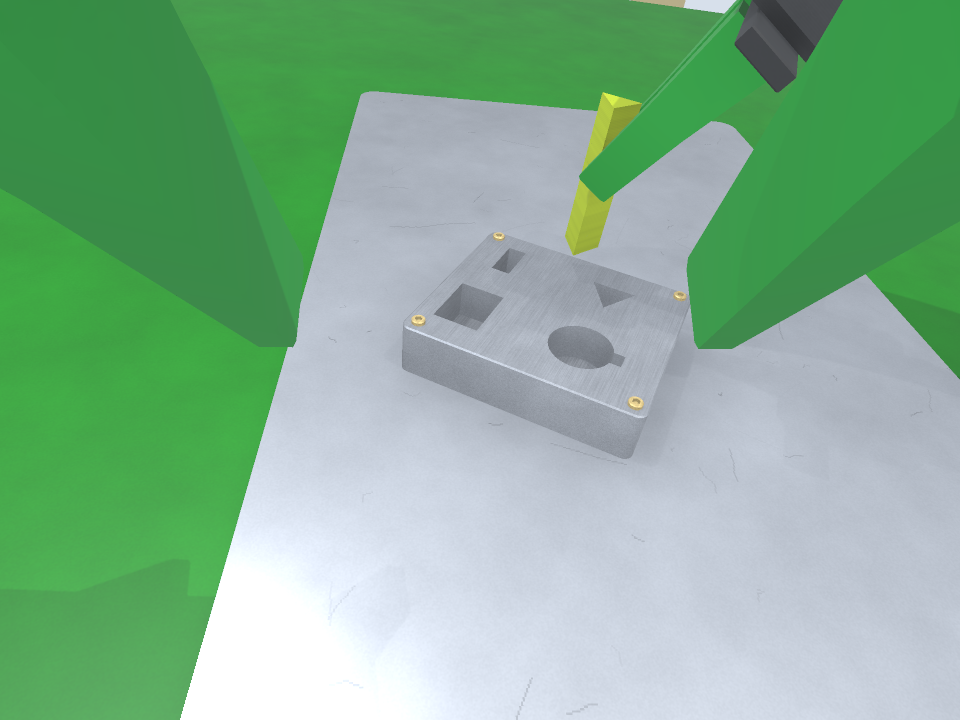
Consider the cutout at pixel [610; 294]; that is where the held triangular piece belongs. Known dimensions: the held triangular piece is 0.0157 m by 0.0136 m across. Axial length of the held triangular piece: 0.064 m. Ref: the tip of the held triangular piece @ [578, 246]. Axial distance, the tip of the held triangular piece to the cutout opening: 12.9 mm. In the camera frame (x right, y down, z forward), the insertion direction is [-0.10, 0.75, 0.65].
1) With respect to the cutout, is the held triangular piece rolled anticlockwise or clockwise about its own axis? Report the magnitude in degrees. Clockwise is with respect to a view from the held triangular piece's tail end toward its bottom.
Anticlockwise, 3 degrees
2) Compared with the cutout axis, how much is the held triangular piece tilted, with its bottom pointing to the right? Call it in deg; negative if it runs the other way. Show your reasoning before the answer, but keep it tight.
Bottom at [578, 246]
50 mm back along its center line: [609, 137]
If it were straight, that would be at [604, 135]
The difference has a component of 5.3 px to the right
At about 2.56 px/mm, that's 5.3 / 2.56 = 2.1 mm
Its tail end leans asin(2.1 / 50) = 2° that way, so its bottom points to the left
So: -2
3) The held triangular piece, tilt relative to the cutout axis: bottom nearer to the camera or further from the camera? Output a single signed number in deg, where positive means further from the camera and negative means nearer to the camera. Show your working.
Bottom at [578, 246]
50 mm back along its center line: [609, 137]
If it were straight, that would be at [604, 135]
The difference has a component of 0.4 px nearer to the camera
At about 0.94 px/mm, that's 0.4 / 0.94 = 0.4 mm
Its tail end leans asin(0.4 / 50) = 0° that way
So: 0
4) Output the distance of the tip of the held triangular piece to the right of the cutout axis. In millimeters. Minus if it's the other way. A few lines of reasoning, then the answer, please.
Bottom at [578, 246], cutout at [610, 294]
Gap along the axis ≈ 12.9 mm
Pushed straight in, it lands at [572, 270]
Its miss has a component of 42.5 px to the left
Scale that way ≈ 2.25 px/mm
Offset = 42.5 / 2.25 = 18.9 mm
So: -18.9
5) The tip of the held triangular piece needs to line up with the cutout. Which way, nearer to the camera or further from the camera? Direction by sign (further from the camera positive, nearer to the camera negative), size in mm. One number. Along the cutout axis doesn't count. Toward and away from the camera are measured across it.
-12.3
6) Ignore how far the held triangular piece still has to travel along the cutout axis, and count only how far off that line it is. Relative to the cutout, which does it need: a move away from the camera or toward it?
toward
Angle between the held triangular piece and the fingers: 30 degrees
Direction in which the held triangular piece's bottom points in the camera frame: [-0.14, 0.74, 0.66]
